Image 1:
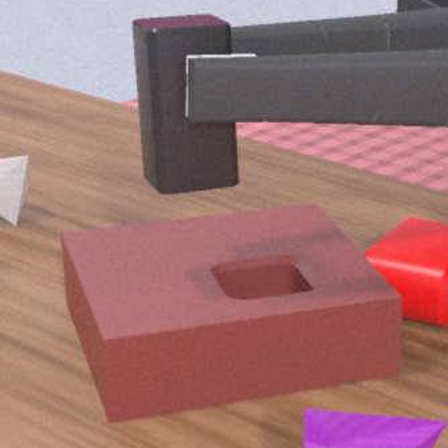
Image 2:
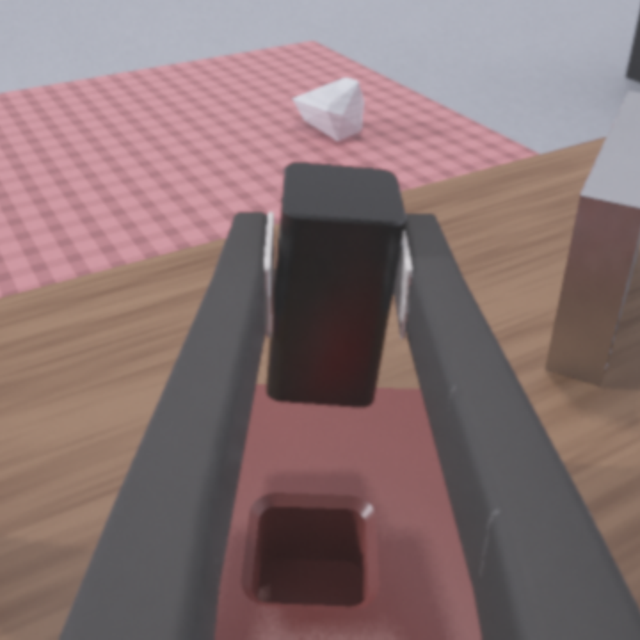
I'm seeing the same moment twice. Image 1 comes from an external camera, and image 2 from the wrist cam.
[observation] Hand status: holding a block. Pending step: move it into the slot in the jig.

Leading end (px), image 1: [191, 181]
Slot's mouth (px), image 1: [265, 276]
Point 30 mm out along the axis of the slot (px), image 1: [262, 164]
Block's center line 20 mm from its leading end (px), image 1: [185, 99]
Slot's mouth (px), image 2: [311, 546]
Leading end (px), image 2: [319, 370]
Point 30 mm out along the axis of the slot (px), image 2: [313, 427]
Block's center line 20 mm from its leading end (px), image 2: [330, 282]
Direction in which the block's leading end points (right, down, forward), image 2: [-0.09, 0.87, 0.49]
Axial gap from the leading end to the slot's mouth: 27.3 mm
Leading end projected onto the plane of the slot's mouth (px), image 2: [317, 472]
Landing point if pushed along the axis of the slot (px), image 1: [195, 284]
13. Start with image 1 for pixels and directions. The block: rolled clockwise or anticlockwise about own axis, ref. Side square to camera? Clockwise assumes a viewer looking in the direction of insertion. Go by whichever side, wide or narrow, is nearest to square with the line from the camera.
Anticlockwise
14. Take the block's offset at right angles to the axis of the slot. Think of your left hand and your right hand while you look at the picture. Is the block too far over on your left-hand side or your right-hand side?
It's too far over on the left-hand side.
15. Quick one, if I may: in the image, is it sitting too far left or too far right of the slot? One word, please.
left
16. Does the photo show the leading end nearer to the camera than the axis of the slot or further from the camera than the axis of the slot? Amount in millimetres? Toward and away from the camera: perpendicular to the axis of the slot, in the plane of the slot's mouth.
3.5 mm nearer
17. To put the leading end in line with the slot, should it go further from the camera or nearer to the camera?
Further
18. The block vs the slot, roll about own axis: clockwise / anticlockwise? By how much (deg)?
2 deg anticlockwise
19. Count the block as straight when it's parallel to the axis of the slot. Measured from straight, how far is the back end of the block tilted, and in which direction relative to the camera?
5°, away from the camera
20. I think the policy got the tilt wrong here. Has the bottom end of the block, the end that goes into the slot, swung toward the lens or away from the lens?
toward
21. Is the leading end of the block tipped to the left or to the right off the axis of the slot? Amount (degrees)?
1 deg right
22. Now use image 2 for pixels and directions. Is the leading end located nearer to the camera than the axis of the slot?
No
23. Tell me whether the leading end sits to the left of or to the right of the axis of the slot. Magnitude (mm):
0.9 mm right
